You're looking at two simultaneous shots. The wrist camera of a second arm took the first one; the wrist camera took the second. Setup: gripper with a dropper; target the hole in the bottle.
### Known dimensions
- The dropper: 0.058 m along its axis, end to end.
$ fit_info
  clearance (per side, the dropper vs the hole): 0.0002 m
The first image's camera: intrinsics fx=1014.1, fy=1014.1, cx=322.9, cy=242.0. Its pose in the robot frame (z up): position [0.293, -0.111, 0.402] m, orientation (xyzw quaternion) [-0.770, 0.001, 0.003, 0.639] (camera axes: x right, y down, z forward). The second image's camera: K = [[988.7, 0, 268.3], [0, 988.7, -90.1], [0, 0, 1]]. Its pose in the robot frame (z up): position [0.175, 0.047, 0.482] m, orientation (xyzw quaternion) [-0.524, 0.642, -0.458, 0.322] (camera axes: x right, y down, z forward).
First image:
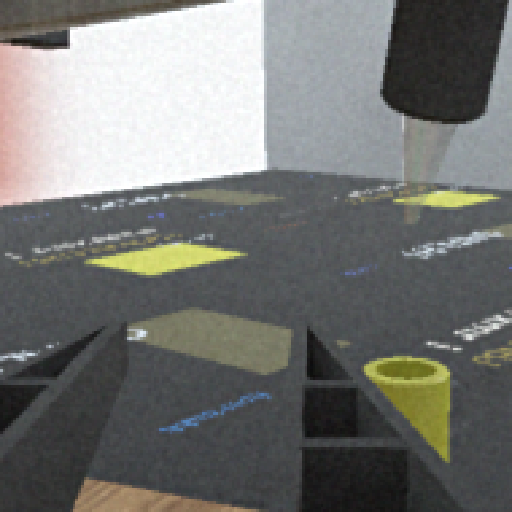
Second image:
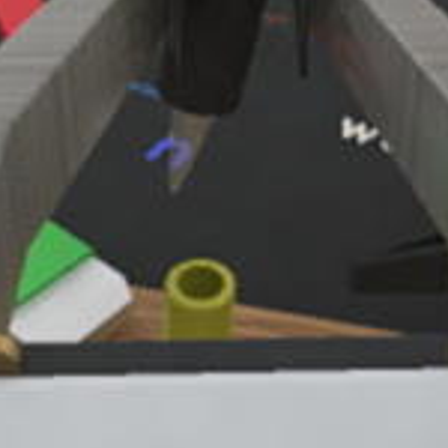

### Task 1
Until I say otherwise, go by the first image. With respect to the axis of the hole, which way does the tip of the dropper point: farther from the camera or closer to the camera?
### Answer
Farther

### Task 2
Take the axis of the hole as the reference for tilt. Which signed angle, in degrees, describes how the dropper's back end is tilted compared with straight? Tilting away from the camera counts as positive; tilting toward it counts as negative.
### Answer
-12°

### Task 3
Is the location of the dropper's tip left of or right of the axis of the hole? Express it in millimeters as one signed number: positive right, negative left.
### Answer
0

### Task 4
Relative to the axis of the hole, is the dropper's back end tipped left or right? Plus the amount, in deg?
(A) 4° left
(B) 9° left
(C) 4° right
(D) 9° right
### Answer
D

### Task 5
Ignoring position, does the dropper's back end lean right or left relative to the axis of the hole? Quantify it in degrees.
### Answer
9° right

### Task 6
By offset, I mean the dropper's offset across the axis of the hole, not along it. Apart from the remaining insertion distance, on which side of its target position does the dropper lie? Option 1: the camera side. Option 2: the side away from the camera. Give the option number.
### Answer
2

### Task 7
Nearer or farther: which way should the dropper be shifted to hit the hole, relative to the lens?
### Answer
Nearer

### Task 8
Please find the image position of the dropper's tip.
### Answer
(410, 222)

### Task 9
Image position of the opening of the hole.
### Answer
(405, 369)

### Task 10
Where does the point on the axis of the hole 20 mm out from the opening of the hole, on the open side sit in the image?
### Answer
(406, 221)

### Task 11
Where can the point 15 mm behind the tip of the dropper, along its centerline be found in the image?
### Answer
(430, 115)

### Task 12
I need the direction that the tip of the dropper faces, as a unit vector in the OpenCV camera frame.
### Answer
[-0.14, 0.91, 0.40]

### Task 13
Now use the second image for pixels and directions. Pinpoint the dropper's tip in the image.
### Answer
(173, 190)

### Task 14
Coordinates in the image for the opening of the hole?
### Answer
(200, 282)

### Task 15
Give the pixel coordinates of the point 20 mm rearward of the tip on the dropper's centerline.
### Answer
(202, 76)

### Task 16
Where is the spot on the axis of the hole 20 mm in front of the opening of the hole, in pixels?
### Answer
(206, 185)

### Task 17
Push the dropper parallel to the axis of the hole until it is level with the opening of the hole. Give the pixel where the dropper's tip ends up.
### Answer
(169, 282)

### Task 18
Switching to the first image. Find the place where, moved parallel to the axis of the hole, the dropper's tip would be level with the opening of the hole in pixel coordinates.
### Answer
(408, 358)
